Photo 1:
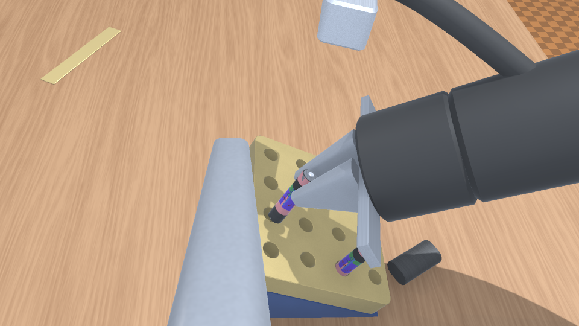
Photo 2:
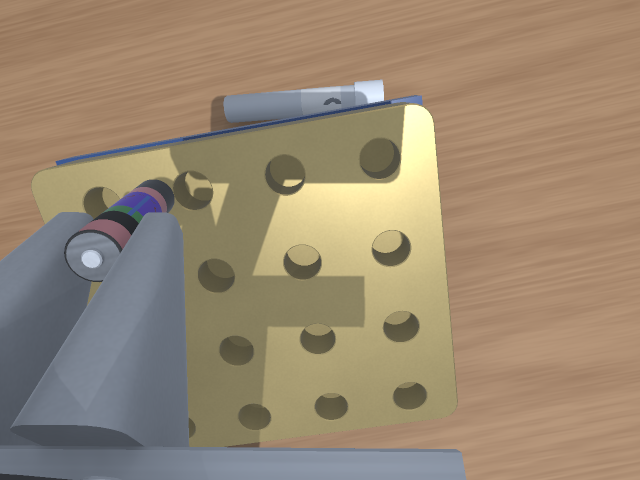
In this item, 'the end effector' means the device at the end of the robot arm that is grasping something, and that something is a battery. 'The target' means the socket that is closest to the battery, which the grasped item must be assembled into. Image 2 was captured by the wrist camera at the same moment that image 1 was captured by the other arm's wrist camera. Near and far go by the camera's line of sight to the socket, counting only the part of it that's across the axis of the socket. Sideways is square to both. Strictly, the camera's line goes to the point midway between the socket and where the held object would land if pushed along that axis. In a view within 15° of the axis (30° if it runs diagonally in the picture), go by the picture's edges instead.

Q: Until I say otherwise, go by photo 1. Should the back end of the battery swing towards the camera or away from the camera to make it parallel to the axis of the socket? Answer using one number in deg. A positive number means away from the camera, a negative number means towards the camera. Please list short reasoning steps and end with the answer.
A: Tip at (275, 217)
30 mm back along its center line: (298, 189)
If it were straight, that would be at (297, 192)
The difference has a component of 3.5 px away from the camera
At about 1.08 px/mm, that's 3.5 / 1.08 = 3.2 mm
Its back end leans asin(3.2 / 30) = 6° that way, so its tip points towards the camera
Final answer: -6
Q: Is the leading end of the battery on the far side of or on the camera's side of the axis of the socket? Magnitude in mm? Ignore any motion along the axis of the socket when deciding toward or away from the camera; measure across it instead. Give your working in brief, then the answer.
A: Photo 1: tip at (275, 217), socket at (271, 214)
Photo 2: tip at (155, 197), socket at (192, 191)
Let g be the gap along the axis, d the offset away from photo 1's camera, and s the offset to the right in photo 1
s ≈ 3.3 mm
In photo 1 it looks 0.2 mm out along the axis: 0.68 g + 0.73 d - 0.01 s = 0.2
In photo 2 it looks -4.6 mm across the axis (down is positive): 0.86 d + 0.51 s = -4.6
Solving: g = 8.2 mm, d = -7.3 mm
Final answer: 7.3 mm to the camera's side
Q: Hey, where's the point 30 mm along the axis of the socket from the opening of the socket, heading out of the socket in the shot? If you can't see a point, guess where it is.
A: (292, 190)
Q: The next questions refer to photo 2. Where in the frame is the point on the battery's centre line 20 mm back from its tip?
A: (133, 218)
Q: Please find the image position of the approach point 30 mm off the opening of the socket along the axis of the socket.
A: (154, 219)
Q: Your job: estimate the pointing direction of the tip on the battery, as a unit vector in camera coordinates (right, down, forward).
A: [-0.10, -0.34, 0.93]
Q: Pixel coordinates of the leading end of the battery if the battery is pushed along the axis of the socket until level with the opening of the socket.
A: (165, 191)
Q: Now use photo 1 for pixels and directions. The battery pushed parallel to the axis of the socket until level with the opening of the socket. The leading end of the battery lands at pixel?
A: (269, 223)
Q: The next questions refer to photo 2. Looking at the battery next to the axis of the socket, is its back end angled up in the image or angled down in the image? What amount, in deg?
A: 1° down
